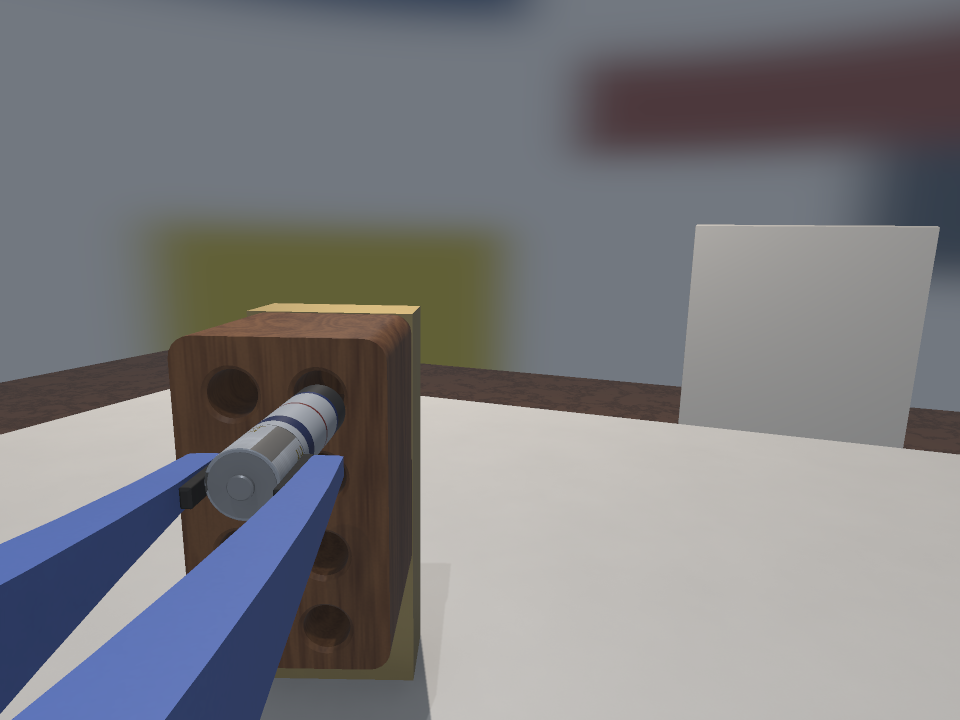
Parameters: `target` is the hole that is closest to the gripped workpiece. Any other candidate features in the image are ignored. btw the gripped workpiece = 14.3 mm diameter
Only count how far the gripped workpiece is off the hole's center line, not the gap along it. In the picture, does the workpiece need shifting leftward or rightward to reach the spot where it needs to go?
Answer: It needs shifting leftward.
